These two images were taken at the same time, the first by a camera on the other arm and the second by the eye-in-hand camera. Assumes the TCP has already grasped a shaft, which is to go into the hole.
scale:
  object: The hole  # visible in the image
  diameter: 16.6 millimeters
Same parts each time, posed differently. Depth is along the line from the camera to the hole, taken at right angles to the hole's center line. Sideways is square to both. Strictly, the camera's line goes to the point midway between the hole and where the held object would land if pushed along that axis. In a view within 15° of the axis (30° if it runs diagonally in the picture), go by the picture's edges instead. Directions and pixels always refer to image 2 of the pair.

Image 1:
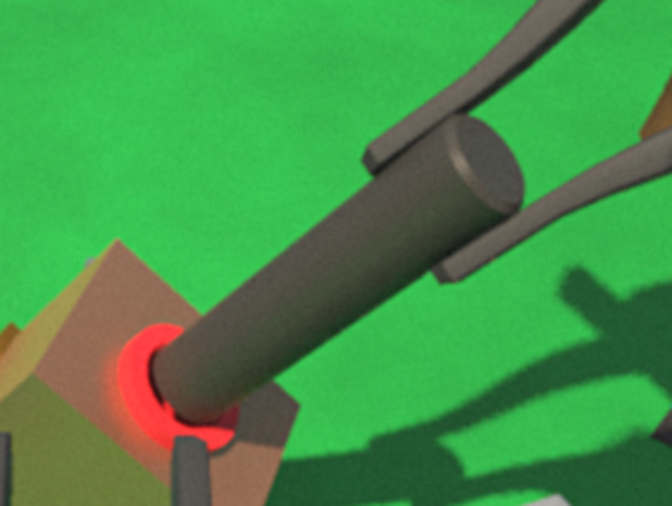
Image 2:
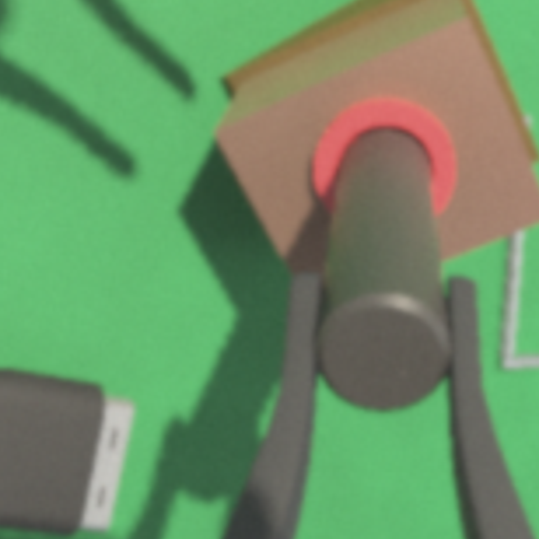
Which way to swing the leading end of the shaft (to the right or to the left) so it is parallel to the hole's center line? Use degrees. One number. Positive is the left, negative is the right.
0
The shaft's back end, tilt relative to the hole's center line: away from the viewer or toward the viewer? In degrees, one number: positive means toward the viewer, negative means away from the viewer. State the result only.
0
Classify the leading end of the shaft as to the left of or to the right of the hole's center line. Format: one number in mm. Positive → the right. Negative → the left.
0.0
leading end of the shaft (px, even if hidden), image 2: (385, 171)
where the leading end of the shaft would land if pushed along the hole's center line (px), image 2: (385, 171)
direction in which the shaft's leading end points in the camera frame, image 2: [0.03, -0.49, 0.87]
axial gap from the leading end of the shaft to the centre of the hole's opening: 0.2 mm

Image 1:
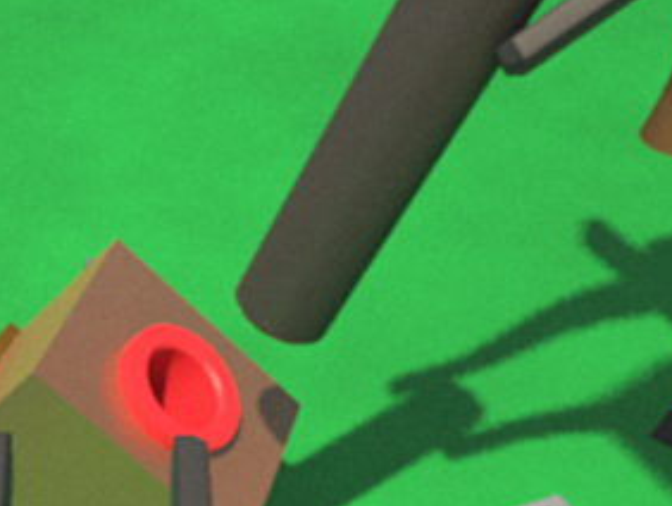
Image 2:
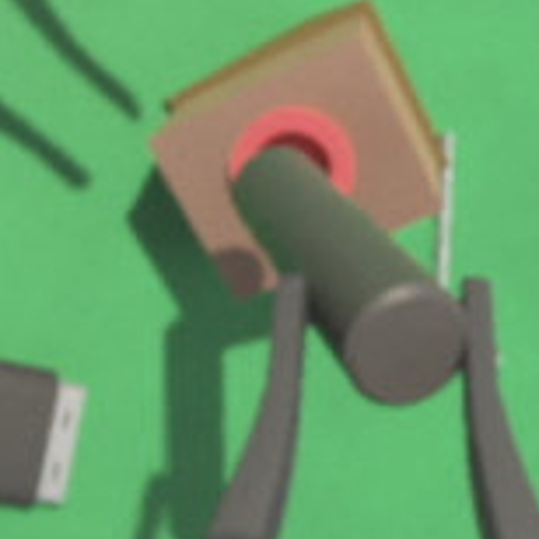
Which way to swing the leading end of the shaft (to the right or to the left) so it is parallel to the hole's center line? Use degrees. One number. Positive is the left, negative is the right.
-19
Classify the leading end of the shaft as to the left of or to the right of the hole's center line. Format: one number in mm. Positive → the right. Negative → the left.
-2.0
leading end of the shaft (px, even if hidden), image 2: (273, 188)
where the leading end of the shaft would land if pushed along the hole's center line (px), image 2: (289, 149)
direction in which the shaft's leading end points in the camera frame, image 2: [-0.32, -0.43, 0.85]
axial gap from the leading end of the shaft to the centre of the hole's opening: 28.3 mm

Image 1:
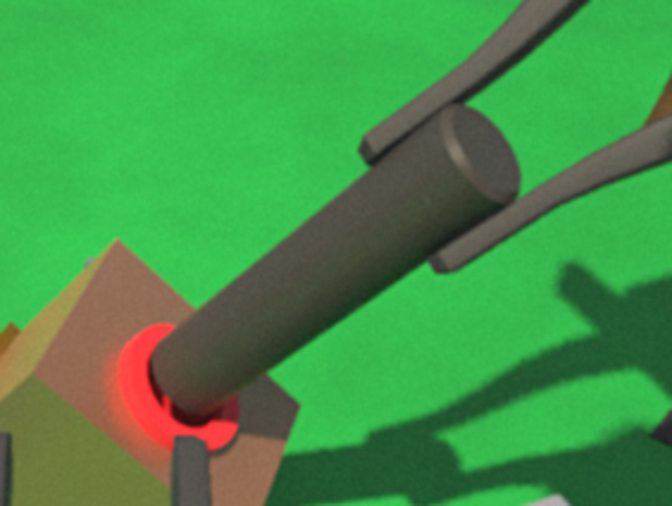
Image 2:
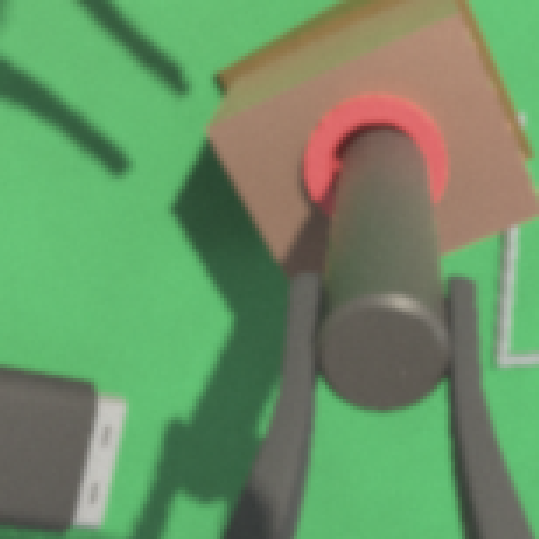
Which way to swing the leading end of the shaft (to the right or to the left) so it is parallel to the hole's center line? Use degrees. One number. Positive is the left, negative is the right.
0
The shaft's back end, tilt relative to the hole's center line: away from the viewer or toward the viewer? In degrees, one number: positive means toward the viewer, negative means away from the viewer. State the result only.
0
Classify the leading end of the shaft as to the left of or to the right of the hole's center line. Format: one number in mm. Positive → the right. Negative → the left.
1.6
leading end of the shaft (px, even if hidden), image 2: (385, 171)
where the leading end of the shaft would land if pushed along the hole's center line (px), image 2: (385, 171)
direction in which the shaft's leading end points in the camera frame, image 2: [0.03, -0.49, 0.87]
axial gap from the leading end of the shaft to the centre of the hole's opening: 0.2 mm

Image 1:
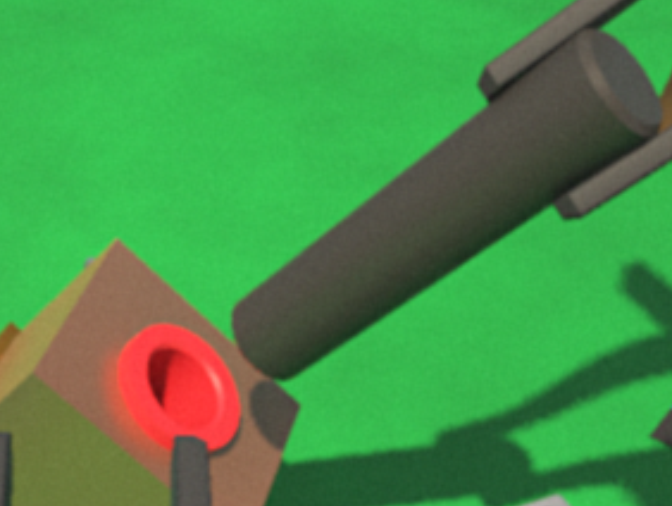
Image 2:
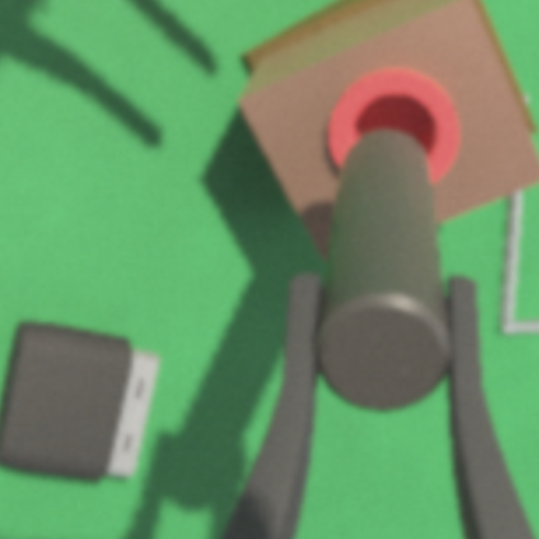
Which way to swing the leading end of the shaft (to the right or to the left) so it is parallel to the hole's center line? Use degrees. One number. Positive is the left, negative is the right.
0
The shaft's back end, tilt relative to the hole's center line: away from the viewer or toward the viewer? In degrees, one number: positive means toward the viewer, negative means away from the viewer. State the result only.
0
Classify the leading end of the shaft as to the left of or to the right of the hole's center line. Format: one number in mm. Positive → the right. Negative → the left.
-1.7
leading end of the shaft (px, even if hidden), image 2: (385, 171)
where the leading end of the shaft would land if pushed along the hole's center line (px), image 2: (385, 140)
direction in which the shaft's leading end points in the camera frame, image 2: [0.03, -0.49, 0.87]
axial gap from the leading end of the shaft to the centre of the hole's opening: 19.0 mm

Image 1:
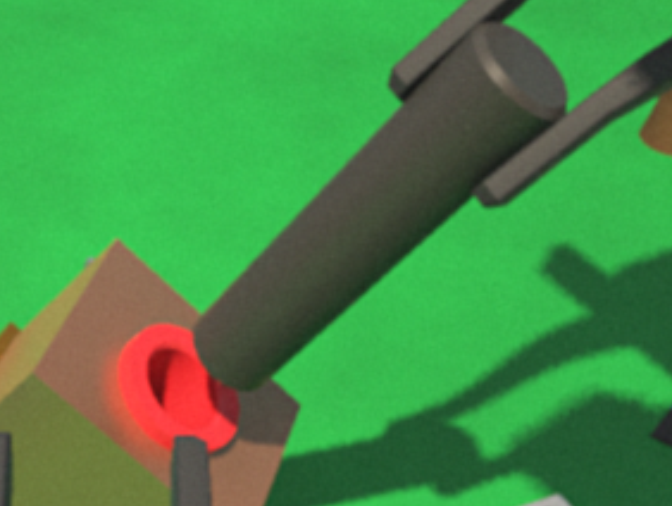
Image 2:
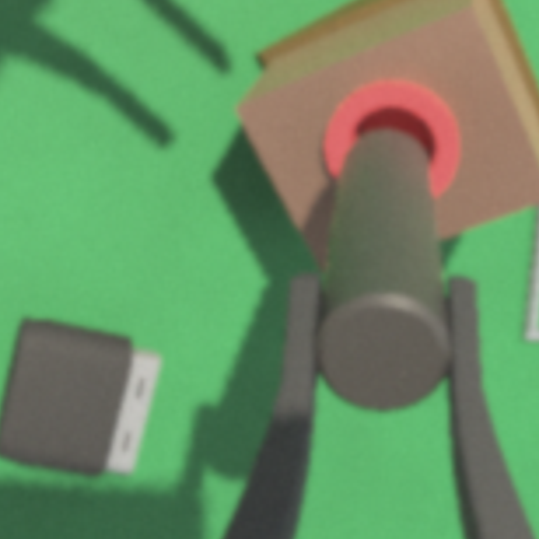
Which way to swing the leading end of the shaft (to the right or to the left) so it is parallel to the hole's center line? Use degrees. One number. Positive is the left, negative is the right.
-5
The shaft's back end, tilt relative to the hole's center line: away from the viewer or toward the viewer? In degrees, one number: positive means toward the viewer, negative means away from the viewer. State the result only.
4
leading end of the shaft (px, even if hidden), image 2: (385, 171)
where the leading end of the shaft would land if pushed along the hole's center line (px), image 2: (391, 149)
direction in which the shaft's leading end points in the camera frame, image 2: [0.03, -0.49, 0.87]
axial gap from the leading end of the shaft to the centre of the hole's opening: 11.8 mm

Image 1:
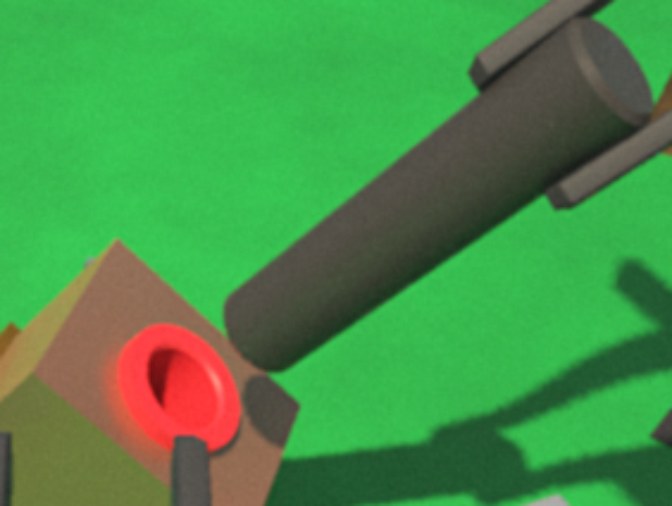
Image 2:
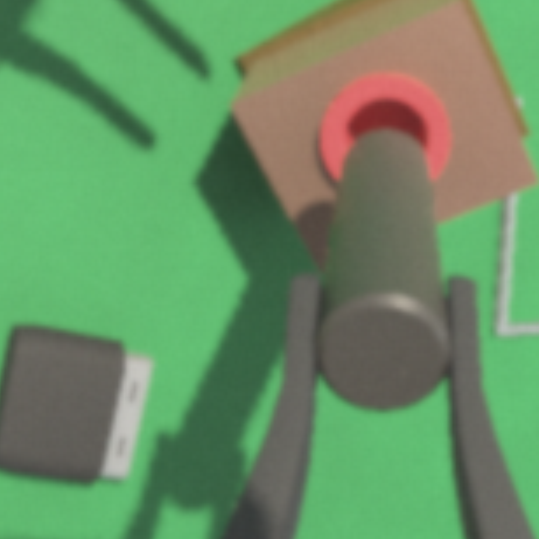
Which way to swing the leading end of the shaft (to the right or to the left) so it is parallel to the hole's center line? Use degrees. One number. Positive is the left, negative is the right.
0
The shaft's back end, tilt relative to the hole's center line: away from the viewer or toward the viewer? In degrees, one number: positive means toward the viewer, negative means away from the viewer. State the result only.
0
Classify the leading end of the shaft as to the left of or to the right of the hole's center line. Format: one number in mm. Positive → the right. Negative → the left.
0.0
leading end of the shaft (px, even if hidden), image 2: (385, 171)
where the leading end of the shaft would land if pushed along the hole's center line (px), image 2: (385, 140)
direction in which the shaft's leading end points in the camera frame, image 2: [0.03, -0.49, 0.87]
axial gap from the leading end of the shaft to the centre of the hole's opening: 19.2 mm
